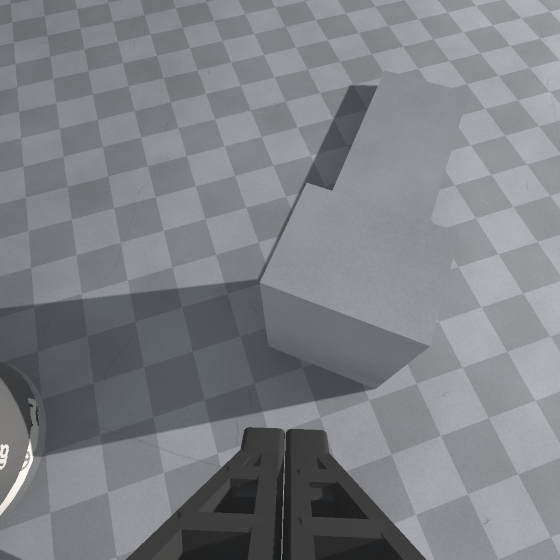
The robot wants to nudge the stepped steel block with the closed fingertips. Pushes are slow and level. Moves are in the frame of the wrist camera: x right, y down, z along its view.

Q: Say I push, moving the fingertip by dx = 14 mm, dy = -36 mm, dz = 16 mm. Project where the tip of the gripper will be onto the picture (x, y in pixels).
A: (335, 308)

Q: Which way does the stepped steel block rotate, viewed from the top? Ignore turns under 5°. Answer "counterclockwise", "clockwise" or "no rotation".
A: no rotation
